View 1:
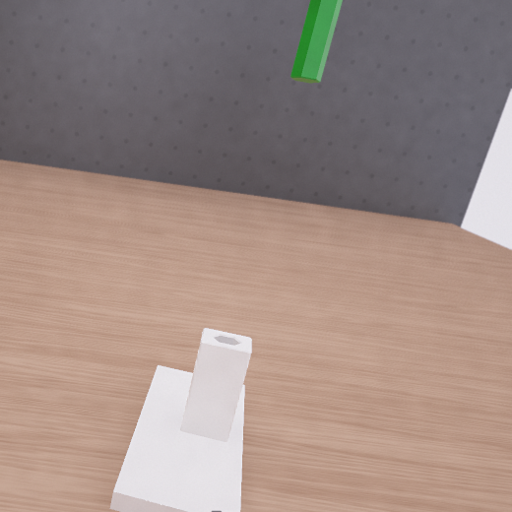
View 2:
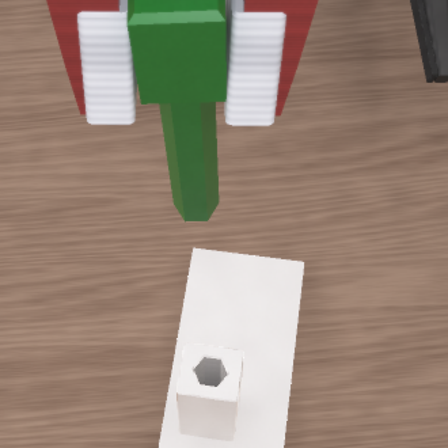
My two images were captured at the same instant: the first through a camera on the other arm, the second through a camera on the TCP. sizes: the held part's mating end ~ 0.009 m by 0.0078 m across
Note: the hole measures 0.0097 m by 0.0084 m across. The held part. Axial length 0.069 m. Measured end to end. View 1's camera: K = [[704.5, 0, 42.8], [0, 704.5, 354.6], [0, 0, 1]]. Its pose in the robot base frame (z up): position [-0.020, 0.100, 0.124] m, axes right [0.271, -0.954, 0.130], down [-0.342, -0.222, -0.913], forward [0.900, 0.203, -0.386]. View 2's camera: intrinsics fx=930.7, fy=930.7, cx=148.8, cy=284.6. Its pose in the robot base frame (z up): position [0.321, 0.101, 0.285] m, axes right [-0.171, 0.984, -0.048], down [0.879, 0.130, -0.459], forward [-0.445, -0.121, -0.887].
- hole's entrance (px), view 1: (226, 339)
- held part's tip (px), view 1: (305, 80)
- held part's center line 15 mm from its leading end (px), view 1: (319, 27)
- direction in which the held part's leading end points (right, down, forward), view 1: [-0.18, 0.95, 0.27]
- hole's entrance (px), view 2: (210, 371)
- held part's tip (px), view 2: (196, 204)
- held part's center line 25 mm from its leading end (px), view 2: (190, 142)
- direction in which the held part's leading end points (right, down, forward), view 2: [0.09, 0.34, 0.93]
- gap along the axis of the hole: 86 mm
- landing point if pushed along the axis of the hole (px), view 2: (197, 368)
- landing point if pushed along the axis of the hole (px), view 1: (237, 341)

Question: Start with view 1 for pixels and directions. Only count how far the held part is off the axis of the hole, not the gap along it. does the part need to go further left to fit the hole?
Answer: yes

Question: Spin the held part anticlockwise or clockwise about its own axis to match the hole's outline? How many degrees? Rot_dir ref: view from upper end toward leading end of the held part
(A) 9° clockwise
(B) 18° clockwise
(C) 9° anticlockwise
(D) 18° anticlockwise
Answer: A

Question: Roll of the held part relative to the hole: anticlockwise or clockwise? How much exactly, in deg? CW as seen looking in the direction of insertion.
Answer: 9° anticlockwise

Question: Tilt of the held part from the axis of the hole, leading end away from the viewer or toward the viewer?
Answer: toward

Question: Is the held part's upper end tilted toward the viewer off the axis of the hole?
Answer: no

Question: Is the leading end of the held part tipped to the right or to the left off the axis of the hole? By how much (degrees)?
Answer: 1° left
